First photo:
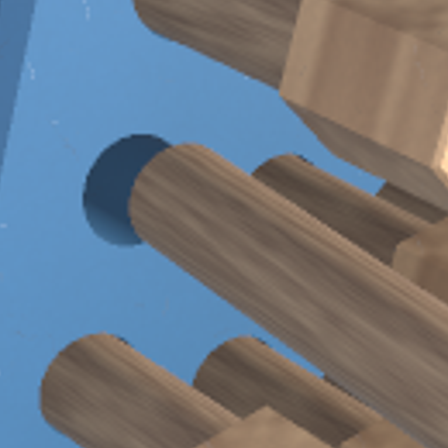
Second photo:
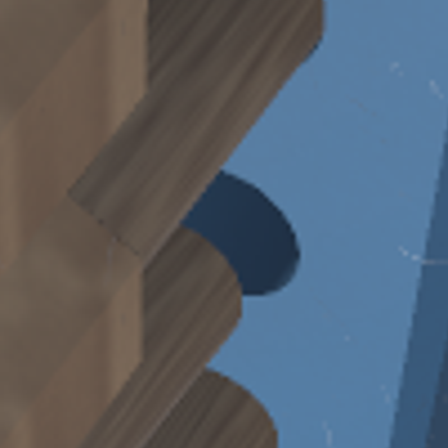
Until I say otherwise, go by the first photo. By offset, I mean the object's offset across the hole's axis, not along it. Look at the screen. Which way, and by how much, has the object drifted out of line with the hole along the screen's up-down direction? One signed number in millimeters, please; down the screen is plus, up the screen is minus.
-1.6 mm
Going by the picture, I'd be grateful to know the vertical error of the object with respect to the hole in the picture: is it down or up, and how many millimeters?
Up, 1.6 mm
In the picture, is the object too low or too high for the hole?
It's too high in the picture.
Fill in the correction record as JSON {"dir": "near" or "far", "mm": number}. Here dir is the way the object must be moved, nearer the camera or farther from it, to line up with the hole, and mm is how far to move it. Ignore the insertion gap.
{"dir": "near", "mm": 1.0}
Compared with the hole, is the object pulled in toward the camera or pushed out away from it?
Pushed out
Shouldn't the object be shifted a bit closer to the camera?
Yes
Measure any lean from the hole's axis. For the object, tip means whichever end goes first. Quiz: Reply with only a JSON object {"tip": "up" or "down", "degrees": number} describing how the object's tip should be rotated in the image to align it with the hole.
{"tip": "down", "degrees": 4.1}
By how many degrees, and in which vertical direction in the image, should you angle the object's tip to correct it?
4.1° down
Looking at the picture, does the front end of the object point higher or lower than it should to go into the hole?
higher
